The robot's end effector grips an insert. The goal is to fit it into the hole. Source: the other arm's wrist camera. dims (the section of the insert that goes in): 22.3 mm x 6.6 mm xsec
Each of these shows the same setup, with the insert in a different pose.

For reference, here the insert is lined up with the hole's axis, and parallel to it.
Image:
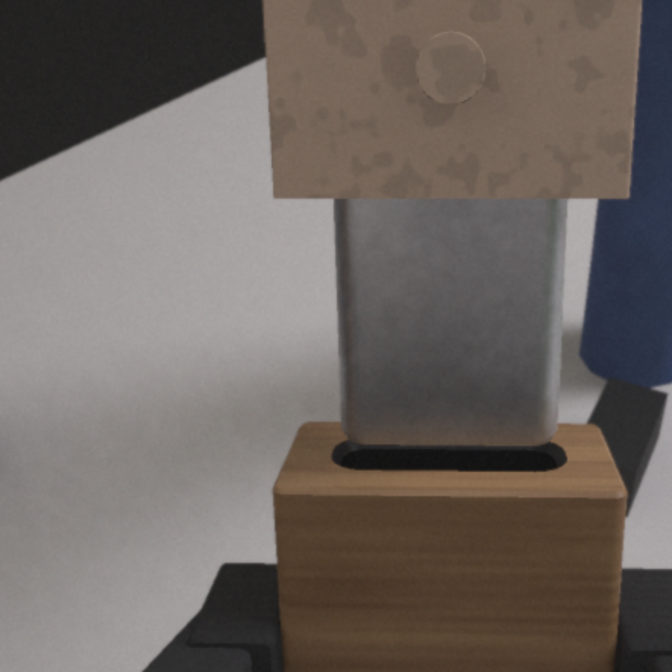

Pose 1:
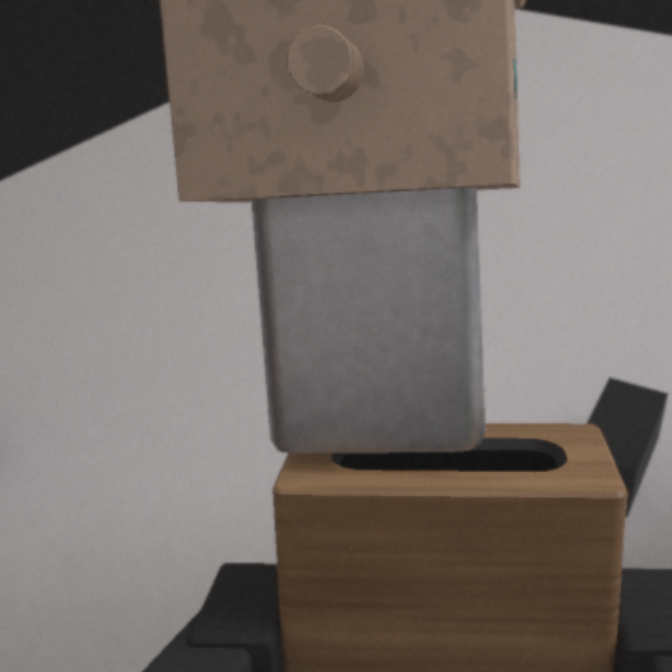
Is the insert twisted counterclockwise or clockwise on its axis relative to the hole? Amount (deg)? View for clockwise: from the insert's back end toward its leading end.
clockwise, 5.6°

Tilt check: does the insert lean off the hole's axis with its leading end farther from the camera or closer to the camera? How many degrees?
closer, 8.0°
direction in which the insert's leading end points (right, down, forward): [0.05, 0.98, 0.17]
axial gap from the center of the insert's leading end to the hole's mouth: 1.5 mm

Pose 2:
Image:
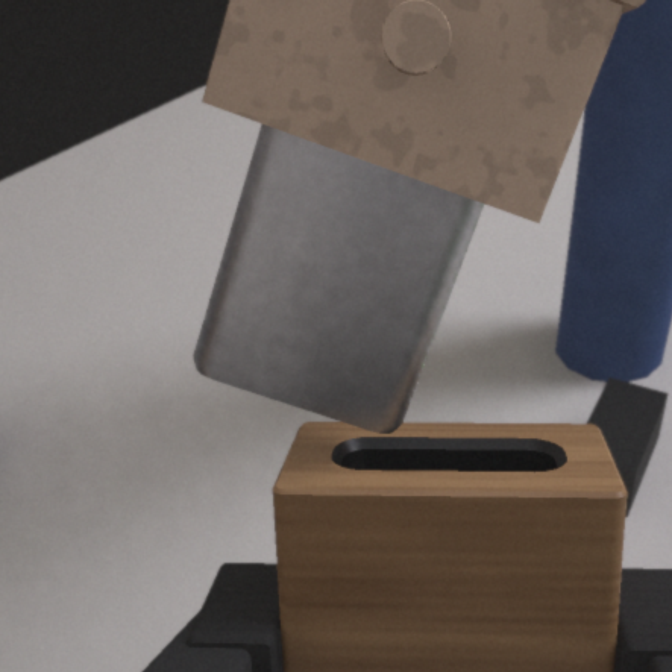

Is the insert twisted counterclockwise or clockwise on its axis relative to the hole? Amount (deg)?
counterclockwise, 2.9°

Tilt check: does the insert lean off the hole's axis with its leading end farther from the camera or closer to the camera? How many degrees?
closer, 0.3°
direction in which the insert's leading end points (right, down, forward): [-0.33, 0.91, 0.26]
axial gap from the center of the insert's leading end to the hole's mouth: 6.5 mm

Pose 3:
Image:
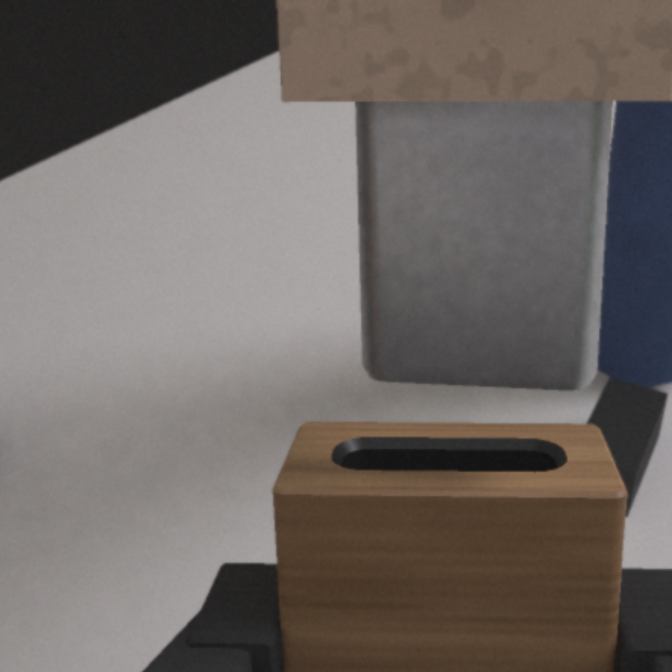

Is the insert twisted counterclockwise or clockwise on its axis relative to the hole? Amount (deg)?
clockwise, 7.2°

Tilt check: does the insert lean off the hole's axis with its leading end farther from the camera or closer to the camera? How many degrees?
0.0°
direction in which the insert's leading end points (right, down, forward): [0.01, 0.95, 0.30]
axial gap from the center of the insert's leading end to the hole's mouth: 10.3 mm
